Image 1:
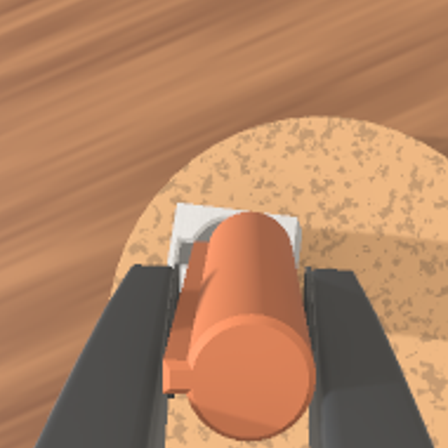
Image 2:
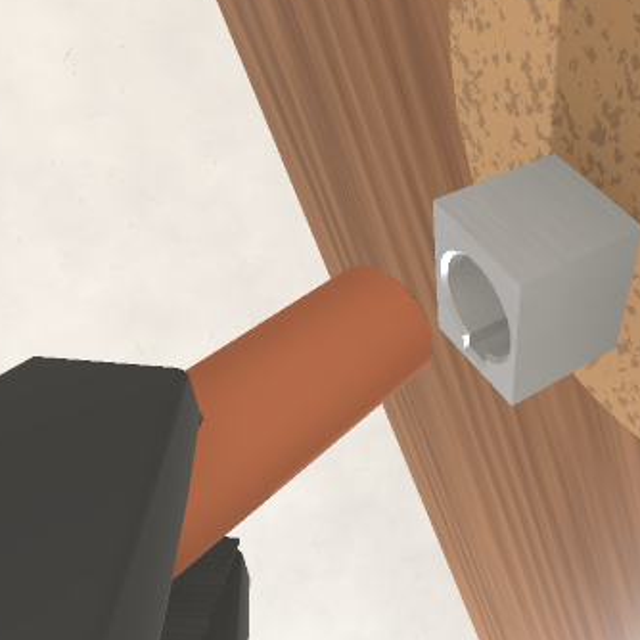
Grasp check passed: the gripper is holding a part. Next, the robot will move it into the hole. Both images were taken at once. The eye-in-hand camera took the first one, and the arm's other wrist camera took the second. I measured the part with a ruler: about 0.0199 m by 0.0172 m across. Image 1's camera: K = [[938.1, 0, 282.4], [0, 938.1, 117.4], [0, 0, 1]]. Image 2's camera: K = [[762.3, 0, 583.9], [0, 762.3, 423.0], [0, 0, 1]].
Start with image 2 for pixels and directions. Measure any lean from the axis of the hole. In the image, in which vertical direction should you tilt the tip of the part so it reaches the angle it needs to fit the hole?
Down

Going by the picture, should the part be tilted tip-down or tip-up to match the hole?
tip-down

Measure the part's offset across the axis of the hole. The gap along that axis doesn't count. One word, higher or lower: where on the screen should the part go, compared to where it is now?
lower

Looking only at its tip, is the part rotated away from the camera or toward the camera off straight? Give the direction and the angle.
Away from the camera, 20°

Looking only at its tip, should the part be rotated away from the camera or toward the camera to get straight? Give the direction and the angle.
Toward the camera, 20°

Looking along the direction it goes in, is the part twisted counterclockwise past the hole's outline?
Yes.

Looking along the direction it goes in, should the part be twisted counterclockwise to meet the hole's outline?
No.

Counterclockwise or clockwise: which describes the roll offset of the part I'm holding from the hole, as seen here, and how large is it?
Counterclockwise, 5°.

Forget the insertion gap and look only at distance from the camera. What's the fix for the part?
Move it away from the camera.

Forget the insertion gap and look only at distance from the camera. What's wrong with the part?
Too close to the camera.
